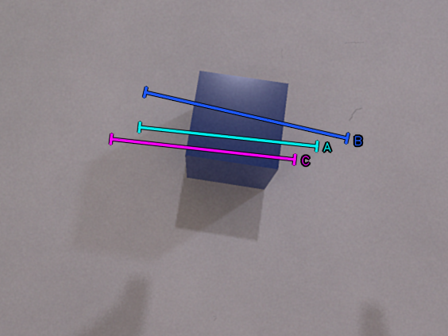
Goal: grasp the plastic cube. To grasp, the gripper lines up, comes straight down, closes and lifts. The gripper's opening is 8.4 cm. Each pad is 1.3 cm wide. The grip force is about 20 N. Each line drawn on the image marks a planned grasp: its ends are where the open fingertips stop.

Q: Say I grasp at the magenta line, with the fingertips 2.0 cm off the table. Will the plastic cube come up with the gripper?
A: Yes.
